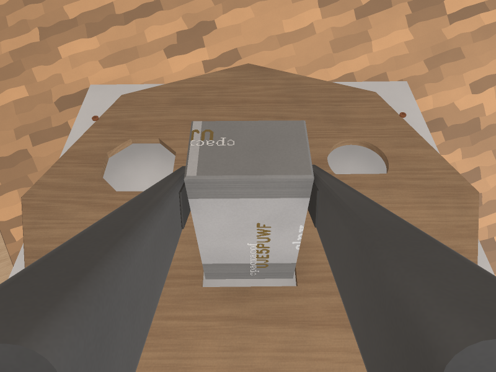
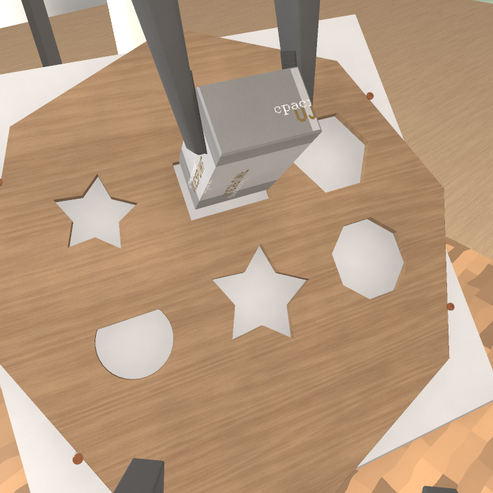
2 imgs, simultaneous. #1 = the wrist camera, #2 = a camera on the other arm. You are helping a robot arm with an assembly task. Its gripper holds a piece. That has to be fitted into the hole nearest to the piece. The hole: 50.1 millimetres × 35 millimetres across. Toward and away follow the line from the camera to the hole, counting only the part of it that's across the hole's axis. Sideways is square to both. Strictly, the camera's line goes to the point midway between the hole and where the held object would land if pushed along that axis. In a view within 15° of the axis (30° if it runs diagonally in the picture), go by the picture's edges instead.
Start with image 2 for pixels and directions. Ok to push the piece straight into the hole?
Yes. It's lined up and straight, so guide it straight in.
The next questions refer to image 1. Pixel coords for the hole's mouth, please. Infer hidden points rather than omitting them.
(249, 256)
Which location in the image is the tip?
(249, 253)
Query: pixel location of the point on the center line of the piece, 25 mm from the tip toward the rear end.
(248, 228)
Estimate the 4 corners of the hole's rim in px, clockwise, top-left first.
(205, 229), (292, 228), (297, 286), (201, 287)
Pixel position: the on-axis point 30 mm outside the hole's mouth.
(248, 227)
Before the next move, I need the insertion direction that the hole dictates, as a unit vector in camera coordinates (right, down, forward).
[0.01, 0.63, 0.78]
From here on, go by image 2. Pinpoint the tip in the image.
(224, 175)
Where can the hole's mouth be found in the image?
(223, 180)
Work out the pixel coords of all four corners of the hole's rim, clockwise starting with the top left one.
(172, 162), (252, 143), (271, 197), (191, 220)
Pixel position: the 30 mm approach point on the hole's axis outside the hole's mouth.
(233, 162)
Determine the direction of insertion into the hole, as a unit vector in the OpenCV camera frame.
[-0.23, 0.18, 0.96]
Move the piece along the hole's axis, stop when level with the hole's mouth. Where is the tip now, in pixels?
(222, 178)
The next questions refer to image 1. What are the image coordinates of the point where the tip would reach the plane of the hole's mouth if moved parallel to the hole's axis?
(249, 258)
